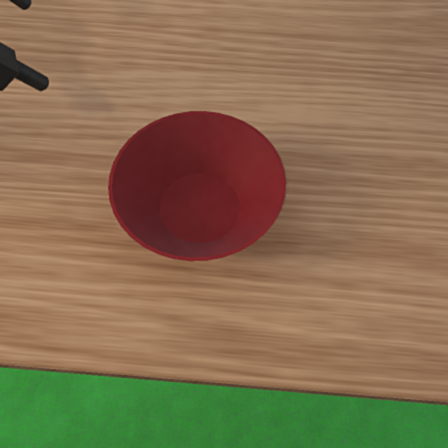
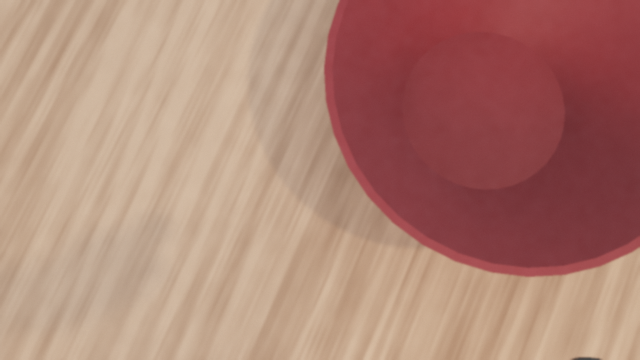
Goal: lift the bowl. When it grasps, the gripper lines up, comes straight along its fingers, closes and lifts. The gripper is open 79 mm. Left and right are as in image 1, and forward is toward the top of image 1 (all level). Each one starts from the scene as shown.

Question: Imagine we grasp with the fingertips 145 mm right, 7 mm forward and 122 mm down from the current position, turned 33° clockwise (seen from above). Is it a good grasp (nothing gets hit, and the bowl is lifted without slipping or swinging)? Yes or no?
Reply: No

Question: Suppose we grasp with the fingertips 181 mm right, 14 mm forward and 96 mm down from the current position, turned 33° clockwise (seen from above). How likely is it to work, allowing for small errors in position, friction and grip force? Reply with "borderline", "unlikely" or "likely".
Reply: unlikely

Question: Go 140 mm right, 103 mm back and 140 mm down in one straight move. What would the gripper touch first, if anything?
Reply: The bowl

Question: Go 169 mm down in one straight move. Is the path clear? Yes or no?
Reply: No

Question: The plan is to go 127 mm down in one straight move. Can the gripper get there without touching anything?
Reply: Yes
